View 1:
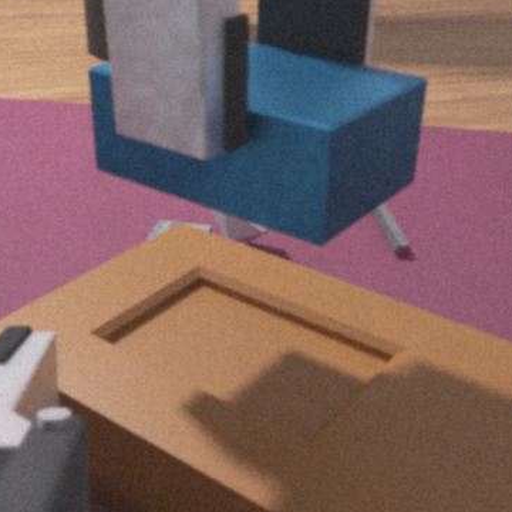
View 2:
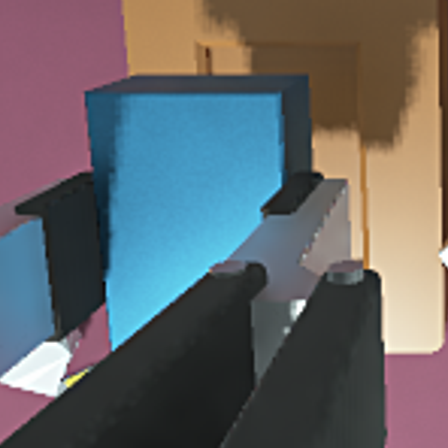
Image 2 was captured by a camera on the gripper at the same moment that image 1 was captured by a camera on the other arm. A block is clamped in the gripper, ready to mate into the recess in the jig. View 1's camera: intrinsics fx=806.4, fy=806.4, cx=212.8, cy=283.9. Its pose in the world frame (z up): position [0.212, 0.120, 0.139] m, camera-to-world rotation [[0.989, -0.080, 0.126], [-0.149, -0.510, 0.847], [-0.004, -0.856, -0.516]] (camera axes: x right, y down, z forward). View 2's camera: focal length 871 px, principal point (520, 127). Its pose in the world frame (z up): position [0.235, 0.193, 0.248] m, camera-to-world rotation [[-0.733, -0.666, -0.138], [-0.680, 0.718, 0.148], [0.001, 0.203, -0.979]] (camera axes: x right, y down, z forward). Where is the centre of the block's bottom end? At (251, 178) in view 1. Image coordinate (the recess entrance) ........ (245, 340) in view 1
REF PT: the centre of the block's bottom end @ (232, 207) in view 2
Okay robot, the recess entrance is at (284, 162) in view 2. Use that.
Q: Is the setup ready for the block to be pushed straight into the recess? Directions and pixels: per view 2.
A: Yes. It's lined up and straight, so slide it straight in.
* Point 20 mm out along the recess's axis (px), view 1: (247, 267)
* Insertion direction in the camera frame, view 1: [0.00, 0.86, 0.52]
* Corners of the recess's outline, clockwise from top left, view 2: (203, 48), (353, 48), (362, 270), (219, 270)
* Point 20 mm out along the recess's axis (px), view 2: (262, 183)
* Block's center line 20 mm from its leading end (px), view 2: (198, 238)
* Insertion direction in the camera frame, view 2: [0.00, -0.20, 0.98]
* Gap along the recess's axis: 41.9 mm
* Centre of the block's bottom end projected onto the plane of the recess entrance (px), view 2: (284, 159)
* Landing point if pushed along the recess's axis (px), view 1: (248, 341)
